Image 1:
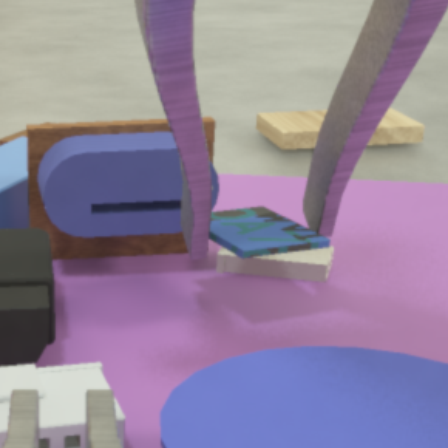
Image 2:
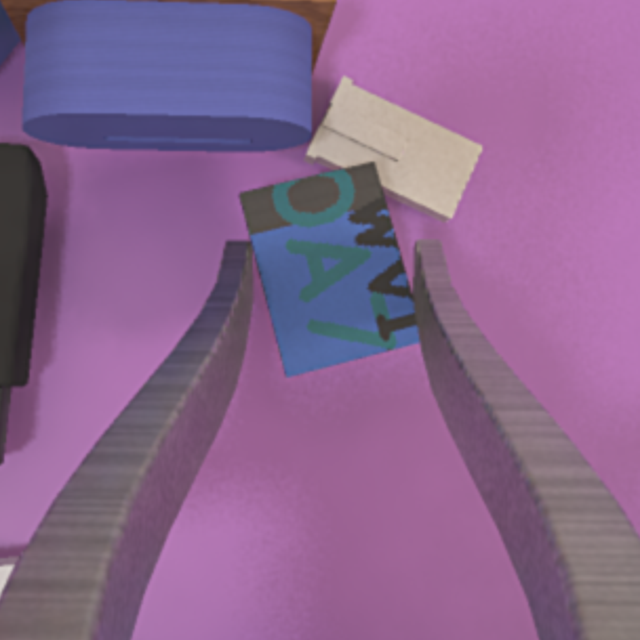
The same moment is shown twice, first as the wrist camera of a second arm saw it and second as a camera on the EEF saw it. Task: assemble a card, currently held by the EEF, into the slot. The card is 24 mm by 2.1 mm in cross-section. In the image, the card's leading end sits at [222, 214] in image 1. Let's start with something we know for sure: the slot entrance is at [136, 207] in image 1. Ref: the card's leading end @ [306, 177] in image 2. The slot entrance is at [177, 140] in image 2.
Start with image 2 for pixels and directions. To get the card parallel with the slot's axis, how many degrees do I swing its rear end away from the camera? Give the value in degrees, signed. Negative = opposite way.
1

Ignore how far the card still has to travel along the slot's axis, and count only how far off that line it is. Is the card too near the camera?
No

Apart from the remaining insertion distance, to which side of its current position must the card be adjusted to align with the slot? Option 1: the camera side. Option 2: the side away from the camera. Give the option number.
1

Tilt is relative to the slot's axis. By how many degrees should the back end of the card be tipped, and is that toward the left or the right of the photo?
15°, toward the left.

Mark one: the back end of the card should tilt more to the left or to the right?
left

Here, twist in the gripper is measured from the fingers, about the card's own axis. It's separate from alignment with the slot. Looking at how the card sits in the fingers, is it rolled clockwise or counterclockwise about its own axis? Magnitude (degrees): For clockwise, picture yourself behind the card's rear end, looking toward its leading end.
clockwise, 8 degrees
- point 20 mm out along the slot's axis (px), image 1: [150, 230]
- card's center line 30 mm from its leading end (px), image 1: [282, 246]
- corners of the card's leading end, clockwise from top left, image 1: [181, 214], [262, 205], [261, 213], [181, 222]
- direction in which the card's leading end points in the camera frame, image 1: [-0.32, -0.39, 0.86]
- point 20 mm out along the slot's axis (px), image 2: [175, 256]
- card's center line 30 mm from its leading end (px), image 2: [353, 347]
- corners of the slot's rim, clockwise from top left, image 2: [102, 136], [251, 139], [250, 143], [104, 140]
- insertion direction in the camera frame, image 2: [0.00, -0.99, 0.17]
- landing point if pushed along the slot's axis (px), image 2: [306, 144]
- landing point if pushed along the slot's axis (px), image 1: [217, 207]
